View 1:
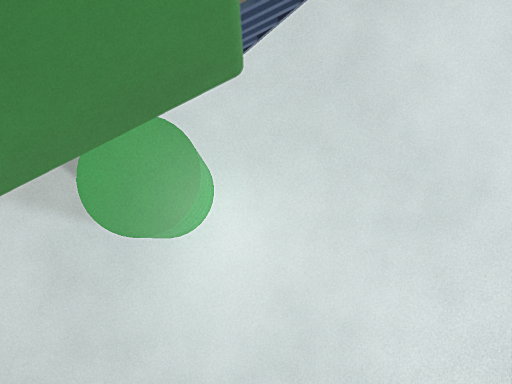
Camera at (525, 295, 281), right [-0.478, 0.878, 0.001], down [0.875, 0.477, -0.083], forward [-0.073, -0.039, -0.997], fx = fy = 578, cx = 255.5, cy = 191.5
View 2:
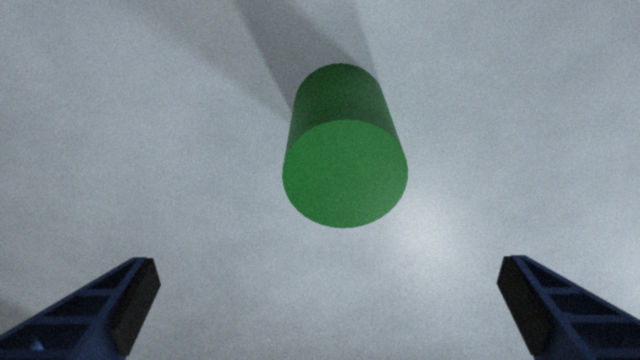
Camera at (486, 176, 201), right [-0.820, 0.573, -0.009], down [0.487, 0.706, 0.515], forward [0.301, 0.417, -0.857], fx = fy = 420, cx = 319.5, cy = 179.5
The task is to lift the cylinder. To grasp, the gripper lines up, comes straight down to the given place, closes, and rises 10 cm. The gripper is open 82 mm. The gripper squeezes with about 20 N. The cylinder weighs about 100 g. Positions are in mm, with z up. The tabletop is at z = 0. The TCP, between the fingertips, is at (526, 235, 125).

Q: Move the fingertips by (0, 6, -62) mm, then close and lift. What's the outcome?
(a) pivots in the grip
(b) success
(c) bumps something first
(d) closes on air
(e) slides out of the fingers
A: b

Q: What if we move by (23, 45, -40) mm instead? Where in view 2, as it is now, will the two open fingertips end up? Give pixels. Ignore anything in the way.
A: (237, 295) and (451, 294)

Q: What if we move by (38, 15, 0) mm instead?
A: (101, 359) and (390, 359)
